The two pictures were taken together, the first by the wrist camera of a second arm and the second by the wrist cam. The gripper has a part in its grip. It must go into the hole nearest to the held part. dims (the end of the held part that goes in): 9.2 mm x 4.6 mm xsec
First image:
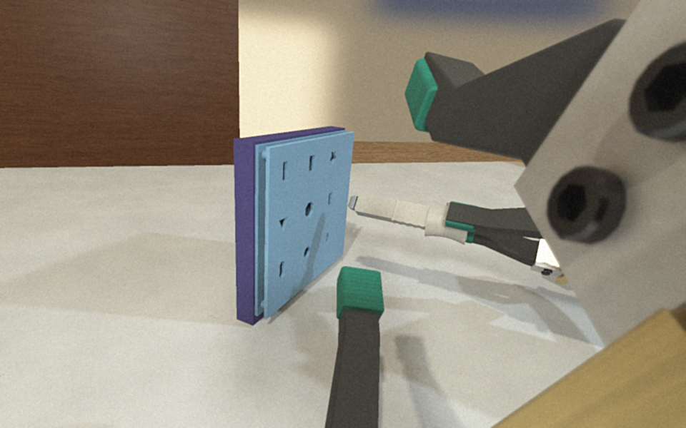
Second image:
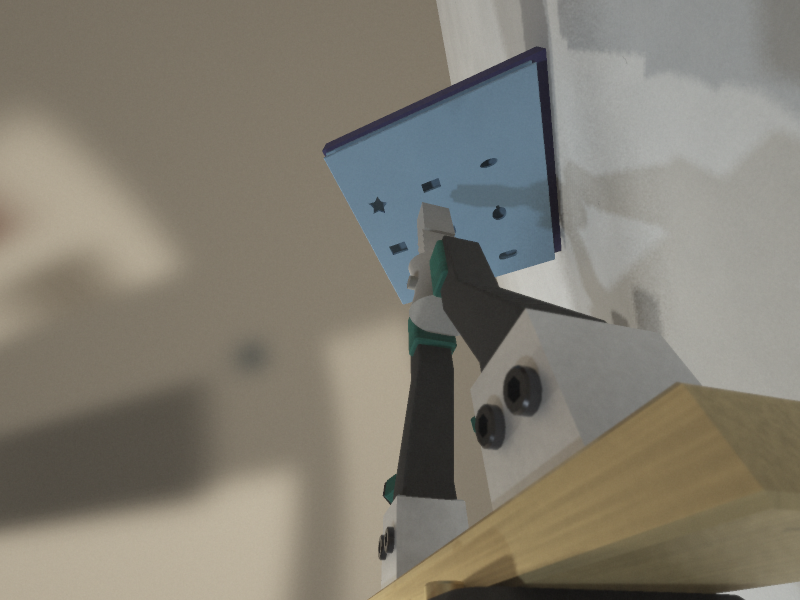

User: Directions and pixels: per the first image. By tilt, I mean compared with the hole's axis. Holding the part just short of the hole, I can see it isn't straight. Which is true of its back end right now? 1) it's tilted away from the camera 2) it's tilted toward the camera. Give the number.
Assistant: 1
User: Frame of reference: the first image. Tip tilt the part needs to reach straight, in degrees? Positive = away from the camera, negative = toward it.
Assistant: +2°
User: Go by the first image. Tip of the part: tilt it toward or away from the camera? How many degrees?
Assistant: Away, 2°
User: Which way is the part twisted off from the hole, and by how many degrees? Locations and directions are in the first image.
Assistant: Clockwise, 35°
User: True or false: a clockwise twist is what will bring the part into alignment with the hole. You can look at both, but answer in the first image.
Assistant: False
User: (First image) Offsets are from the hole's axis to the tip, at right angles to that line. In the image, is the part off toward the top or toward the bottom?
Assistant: Top
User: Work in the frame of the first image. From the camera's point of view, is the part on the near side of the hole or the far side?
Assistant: The near side.
